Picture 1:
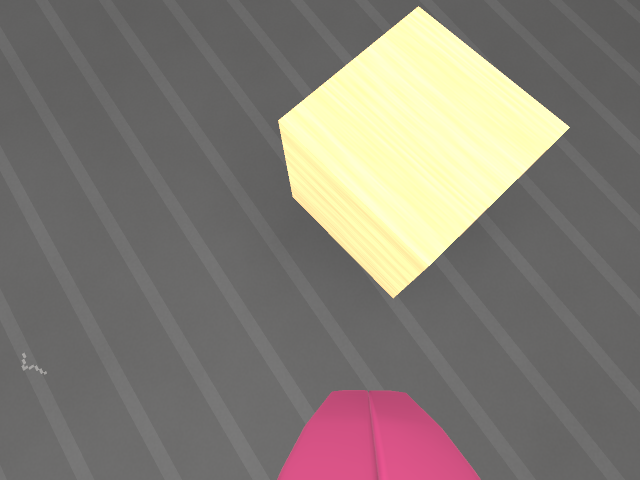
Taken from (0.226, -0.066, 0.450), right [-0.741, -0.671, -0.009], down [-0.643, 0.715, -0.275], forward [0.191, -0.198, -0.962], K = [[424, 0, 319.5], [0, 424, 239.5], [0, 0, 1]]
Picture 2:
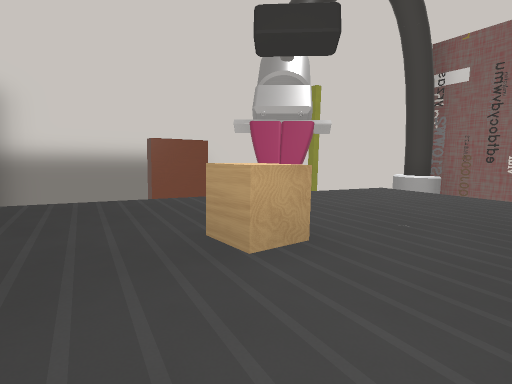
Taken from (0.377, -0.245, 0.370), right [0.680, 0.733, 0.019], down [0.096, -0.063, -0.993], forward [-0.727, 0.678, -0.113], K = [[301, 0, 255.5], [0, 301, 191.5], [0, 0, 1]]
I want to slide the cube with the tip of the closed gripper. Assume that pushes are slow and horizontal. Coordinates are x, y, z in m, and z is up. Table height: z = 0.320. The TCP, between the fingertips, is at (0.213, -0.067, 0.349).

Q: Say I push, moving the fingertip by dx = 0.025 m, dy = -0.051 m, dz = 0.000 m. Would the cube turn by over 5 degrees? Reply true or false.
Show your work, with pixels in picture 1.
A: The push goes from (368, 395) to (421, 171).
In picture 1, it goes mostly up.
The center of mass is at (404, 168). Projected to the push's height, it's at (408, 159).
The push's line passes right of the center of mass.
Pushing up, right of the center of mass, turns it counterclockwise.
Answer: true
